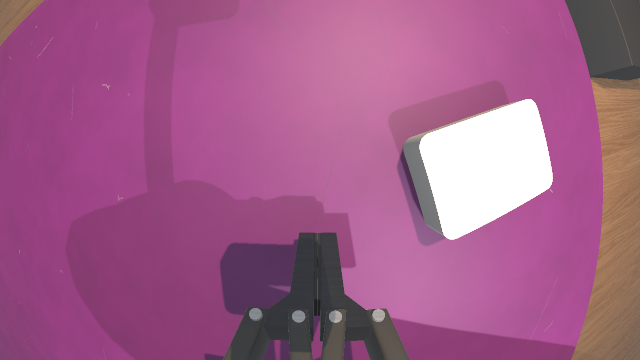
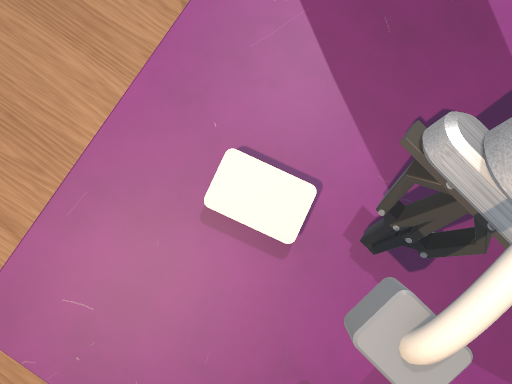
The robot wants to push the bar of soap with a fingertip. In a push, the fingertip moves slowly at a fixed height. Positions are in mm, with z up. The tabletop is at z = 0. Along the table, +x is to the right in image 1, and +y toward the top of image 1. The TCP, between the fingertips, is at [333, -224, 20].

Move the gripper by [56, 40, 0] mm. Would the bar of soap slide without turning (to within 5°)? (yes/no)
no

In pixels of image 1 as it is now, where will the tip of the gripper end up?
[436, 158]

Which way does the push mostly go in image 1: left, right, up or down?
right

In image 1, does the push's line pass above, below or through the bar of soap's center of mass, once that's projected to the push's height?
Above it
